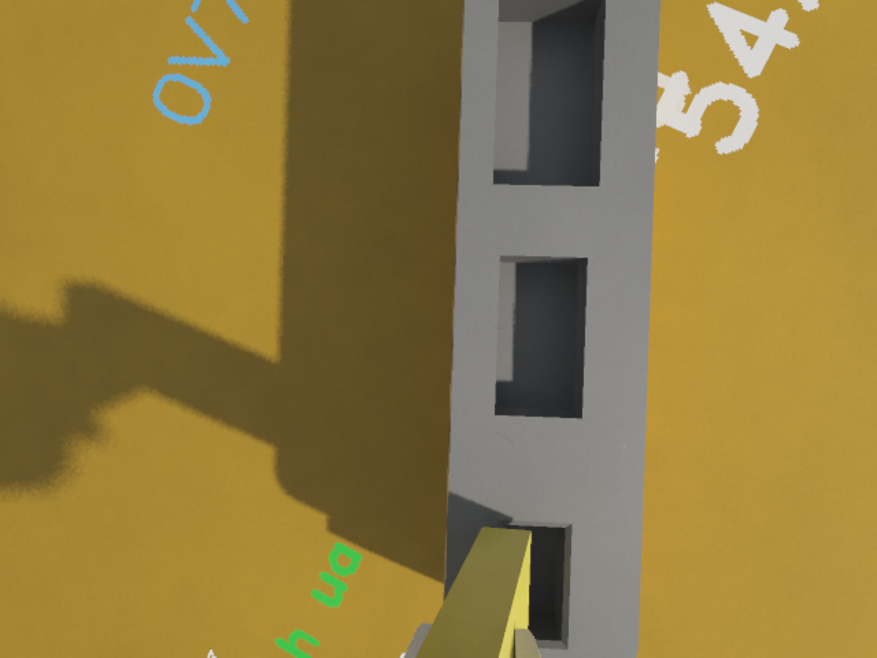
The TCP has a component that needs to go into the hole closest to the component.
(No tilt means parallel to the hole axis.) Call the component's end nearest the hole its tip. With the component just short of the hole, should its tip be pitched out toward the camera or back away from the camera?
Out toward the camera

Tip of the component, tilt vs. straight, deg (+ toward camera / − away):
-1.6°

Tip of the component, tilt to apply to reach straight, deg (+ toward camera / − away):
1.6°

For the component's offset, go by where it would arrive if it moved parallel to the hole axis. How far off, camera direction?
2.4 mm too close to the camera.

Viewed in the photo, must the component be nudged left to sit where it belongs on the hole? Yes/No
No

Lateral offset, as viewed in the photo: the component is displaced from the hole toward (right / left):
Left

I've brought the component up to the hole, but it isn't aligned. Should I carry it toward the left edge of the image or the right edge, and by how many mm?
The right edge, 4.6 mm

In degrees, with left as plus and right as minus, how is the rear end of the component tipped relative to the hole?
+6.9°

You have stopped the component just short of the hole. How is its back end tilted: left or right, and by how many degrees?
Left, 6.9°
